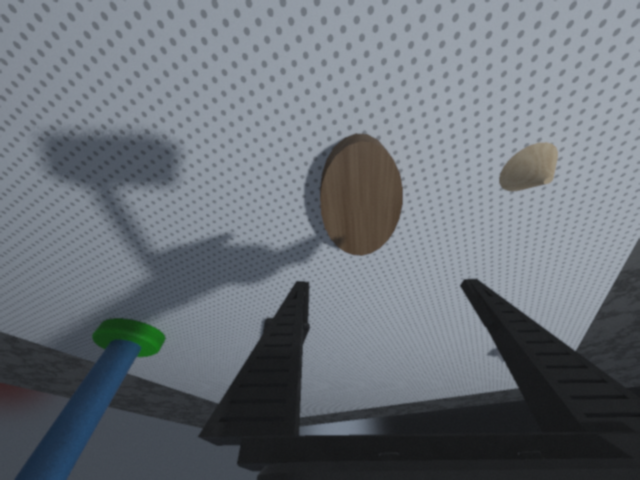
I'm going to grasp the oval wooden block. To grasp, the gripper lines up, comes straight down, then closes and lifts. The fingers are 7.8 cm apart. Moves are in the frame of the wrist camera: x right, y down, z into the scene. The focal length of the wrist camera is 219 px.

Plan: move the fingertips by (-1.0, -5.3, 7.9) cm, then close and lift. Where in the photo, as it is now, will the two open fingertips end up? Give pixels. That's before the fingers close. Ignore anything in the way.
(302, 205) and (392, 204)

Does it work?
No

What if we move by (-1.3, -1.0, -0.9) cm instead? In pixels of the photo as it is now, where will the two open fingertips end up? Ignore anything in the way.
(282, 267) and (446, 265)

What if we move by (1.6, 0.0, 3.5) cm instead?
(335, 273) and (451, 271)

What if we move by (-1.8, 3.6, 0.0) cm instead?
(275, 354) and (427, 352)

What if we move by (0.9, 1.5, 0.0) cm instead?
(326, 313) and (478, 311)

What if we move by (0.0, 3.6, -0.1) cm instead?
(309, 354) and (461, 352)

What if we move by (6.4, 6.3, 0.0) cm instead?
(432, 406) and (585, 405)

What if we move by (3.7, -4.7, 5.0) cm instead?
(362, 207) and (467, 206)
